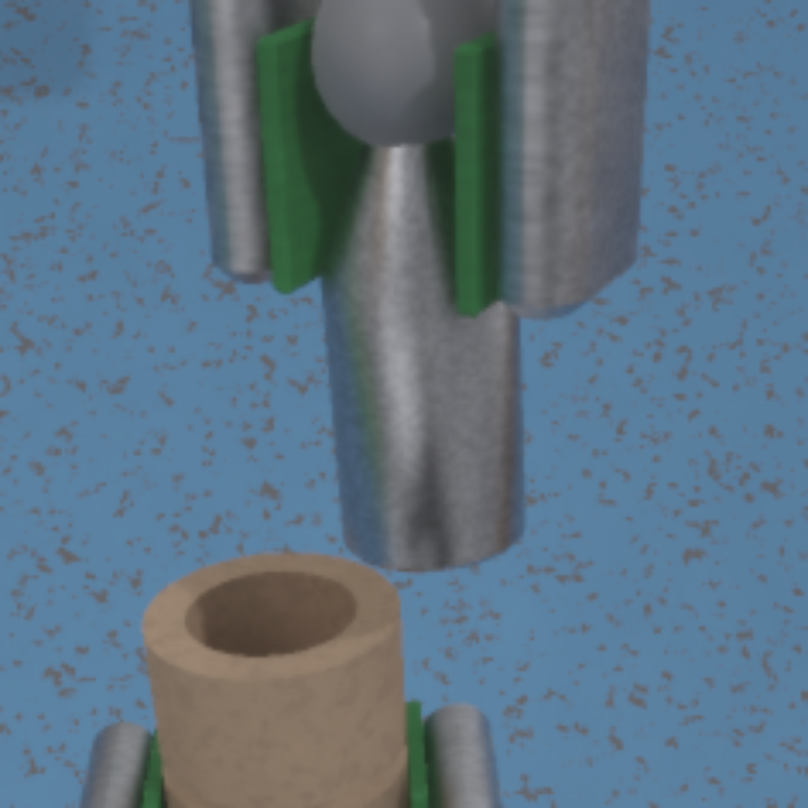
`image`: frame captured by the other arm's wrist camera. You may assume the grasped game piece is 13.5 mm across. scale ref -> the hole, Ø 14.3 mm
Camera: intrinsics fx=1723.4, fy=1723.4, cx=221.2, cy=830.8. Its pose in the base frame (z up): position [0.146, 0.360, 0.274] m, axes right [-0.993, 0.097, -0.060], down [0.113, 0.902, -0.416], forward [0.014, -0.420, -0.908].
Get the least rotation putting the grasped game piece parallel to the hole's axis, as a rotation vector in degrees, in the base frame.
[-3, -1, 0]
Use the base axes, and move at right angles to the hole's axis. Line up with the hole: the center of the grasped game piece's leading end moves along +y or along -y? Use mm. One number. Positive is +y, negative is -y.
-8.3
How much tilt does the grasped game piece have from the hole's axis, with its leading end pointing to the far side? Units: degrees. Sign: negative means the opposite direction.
-3
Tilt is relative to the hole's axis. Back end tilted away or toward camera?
away
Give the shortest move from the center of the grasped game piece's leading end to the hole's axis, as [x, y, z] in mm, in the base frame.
[12.3, -8.3, -4.7]
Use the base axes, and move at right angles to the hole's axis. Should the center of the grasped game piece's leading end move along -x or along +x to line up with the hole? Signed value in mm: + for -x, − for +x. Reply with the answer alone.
-12.3
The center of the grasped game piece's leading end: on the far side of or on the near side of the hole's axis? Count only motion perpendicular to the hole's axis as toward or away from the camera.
near side
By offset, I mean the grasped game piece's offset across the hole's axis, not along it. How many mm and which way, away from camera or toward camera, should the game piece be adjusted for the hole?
8.5 mm away from the camera.
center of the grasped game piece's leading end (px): (434, 536)
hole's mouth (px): (270, 612)
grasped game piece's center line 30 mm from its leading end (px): (409, 108)
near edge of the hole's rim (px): (270, 656)
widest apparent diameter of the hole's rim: 173 px
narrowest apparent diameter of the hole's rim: 84 px
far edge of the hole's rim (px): (271, 571)
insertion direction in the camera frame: [0.10, 0.80, 0.59]
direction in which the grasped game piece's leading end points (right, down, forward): [0.12, 0.83, 0.54]
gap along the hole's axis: 10.0 mm
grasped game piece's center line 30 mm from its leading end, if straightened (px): (421, 113)
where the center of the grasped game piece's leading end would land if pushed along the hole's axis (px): (437, 653)
